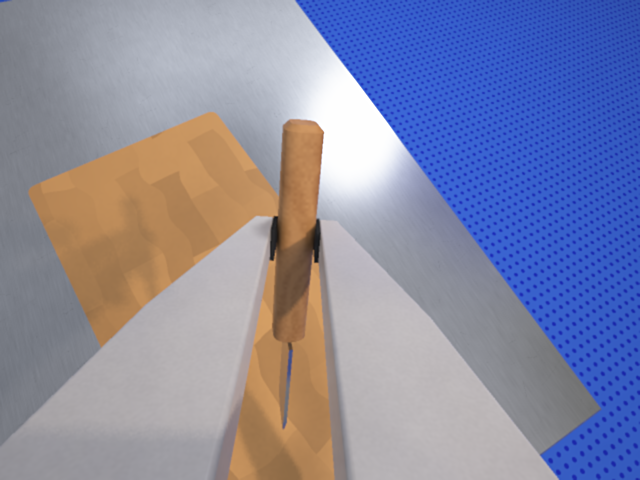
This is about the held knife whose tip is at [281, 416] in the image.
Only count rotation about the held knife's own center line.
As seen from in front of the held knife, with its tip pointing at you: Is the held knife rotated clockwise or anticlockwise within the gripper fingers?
Clockwise
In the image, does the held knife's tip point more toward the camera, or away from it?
Away
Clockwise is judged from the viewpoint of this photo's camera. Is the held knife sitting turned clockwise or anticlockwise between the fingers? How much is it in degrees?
9° anticlockwise
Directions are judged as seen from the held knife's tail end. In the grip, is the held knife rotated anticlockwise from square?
Yes
